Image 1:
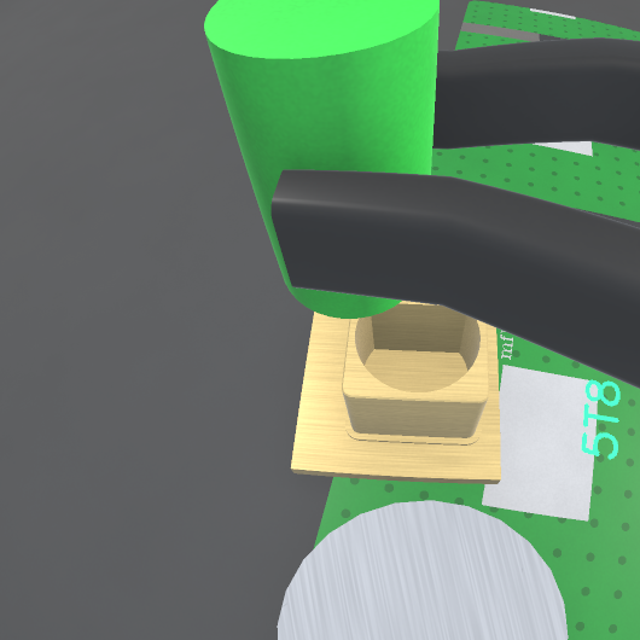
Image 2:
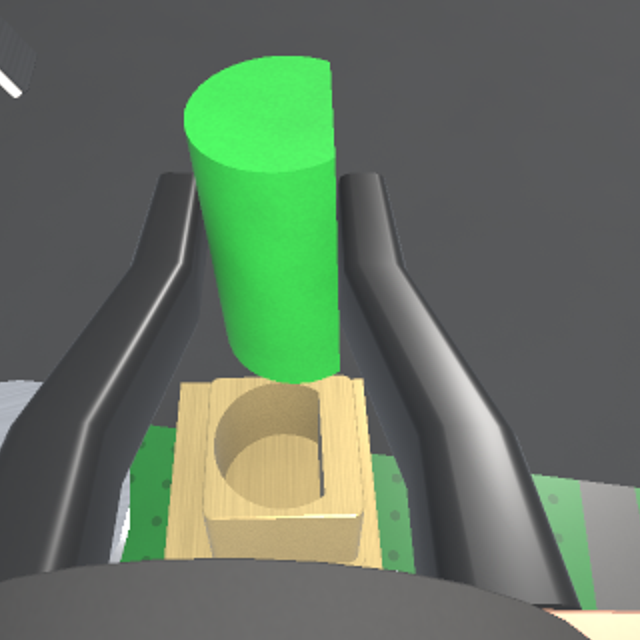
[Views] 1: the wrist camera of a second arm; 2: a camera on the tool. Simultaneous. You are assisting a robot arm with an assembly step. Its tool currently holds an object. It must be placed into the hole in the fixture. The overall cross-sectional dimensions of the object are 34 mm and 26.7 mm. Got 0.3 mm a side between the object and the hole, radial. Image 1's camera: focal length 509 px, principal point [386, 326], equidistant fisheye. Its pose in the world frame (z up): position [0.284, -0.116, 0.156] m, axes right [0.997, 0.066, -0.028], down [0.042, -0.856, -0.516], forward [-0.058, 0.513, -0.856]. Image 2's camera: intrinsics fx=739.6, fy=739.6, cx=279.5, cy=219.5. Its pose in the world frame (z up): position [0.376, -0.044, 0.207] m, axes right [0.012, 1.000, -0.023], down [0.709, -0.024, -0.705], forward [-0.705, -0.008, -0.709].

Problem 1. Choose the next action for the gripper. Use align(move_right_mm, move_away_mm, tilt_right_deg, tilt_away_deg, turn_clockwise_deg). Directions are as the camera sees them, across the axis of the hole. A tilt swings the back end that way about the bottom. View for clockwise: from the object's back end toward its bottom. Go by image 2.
align(-4.4, -16.0, 3, 0, -2)
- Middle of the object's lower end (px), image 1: [352, 255]
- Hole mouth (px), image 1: [417, 334]
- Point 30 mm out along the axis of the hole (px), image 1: [421, 267]
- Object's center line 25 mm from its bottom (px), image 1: [342, 180]
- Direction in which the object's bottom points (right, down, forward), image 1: [0.03, 0.47, 0.88]
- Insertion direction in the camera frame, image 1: [0.03, 0.52, 0.86]
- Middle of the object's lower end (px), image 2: [297, 322]
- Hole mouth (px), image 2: [282, 441]
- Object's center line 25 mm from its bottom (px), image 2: [290, 252]
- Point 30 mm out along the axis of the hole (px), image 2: [279, 375]
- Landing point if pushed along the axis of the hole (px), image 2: [297, 386]
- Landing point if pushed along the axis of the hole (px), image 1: [361, 318]
